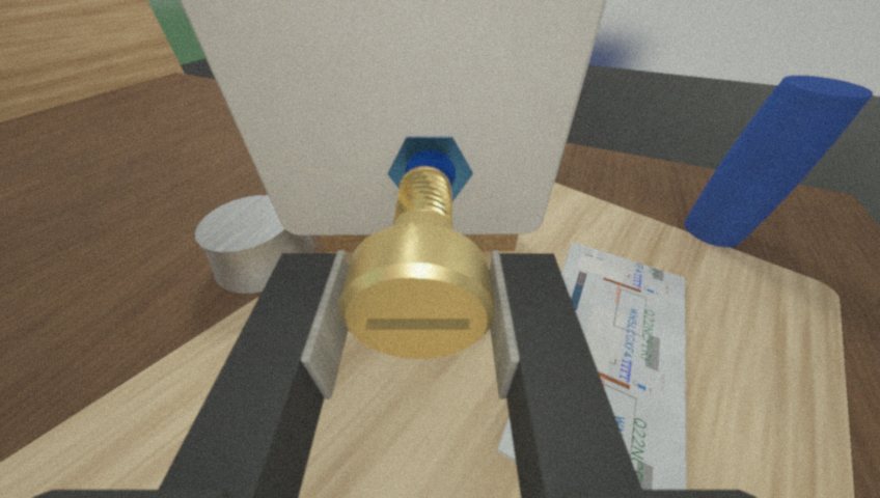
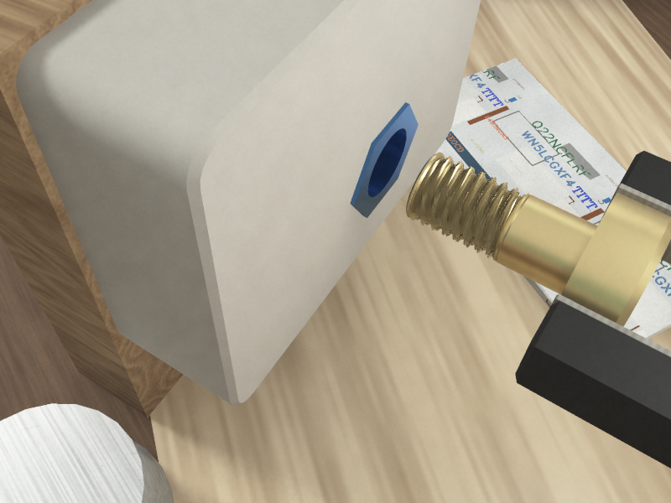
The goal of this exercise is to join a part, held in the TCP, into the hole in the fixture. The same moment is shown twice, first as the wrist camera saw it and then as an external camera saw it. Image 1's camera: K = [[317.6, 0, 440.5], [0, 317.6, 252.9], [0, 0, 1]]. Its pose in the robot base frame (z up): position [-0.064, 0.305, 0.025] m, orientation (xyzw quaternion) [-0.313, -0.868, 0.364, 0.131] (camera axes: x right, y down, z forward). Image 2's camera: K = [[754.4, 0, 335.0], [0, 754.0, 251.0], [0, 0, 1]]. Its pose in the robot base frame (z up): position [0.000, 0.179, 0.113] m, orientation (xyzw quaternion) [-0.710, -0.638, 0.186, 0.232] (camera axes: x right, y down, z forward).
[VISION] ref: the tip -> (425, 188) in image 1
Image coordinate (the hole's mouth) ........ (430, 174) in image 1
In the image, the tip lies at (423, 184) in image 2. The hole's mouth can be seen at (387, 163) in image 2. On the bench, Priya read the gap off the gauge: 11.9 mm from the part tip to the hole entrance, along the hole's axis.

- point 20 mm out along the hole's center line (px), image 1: (429, 203)
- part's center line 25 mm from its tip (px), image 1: (422, 231)
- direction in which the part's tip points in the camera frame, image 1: [0.00, -0.69, 0.72]
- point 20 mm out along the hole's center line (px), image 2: (452, 195)
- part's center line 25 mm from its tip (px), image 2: (507, 225)
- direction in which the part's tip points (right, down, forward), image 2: [-0.84, -0.45, 0.30]
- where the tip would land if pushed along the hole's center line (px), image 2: (384, 165)
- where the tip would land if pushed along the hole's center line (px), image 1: (426, 172)
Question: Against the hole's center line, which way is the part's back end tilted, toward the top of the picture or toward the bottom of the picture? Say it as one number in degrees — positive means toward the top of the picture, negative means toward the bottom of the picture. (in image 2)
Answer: 0
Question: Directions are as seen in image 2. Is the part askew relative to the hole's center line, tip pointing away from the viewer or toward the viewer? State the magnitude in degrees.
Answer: 1° away
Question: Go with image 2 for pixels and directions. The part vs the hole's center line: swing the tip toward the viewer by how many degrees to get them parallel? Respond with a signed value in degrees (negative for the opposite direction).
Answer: 1
